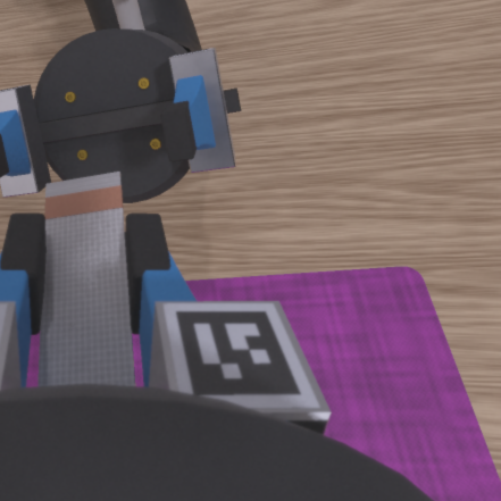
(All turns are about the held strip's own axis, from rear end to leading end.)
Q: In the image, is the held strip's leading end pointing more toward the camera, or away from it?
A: Away

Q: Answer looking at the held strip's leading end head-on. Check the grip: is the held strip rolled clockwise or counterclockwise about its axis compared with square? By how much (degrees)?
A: Clockwise, 16°
